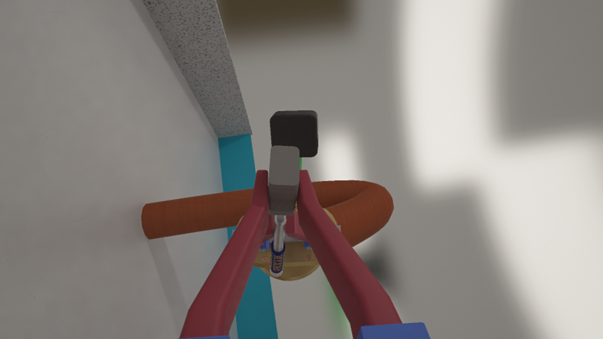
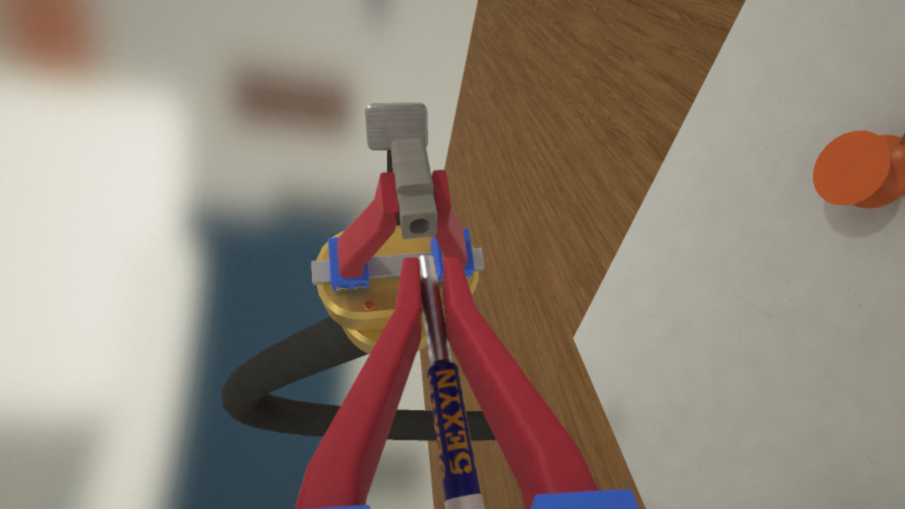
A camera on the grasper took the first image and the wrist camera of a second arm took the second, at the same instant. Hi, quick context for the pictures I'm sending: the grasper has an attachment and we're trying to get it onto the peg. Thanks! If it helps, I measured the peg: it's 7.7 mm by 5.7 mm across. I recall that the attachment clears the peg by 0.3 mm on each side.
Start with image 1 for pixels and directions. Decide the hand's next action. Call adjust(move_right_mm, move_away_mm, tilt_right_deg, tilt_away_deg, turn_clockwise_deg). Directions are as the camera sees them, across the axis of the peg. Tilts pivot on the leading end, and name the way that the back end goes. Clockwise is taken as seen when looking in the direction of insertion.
adjust(0.1, -1.6, 0, 0, -4)

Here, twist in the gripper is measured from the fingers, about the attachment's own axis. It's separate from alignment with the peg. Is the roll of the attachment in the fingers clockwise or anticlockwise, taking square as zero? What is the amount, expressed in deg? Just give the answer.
clockwise, 4 deg
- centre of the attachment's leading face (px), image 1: (281, 203)
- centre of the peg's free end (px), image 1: (280, 217)
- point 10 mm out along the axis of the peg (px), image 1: (281, 207)
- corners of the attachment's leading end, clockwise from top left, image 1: (270, 190), (293, 191), (293, 216), (268, 215)
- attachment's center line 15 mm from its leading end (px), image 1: (282, 185)
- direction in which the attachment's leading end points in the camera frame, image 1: [-0.09, 0.60, 0.79]
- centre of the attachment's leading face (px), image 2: (419, 226)
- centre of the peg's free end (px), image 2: (424, 259)
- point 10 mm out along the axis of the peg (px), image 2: (420, 232)
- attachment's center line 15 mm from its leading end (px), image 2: (413, 190)
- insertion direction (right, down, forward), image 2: [0.17, 0.84, -0.51]
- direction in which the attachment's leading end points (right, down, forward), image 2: [0.17, 0.84, -0.51]
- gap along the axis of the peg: 11.2 mm
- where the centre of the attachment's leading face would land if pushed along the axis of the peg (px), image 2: (424, 256)
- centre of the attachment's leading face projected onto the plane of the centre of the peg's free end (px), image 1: (280, 214)

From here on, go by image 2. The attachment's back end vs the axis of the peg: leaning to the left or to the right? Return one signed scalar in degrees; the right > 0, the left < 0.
0
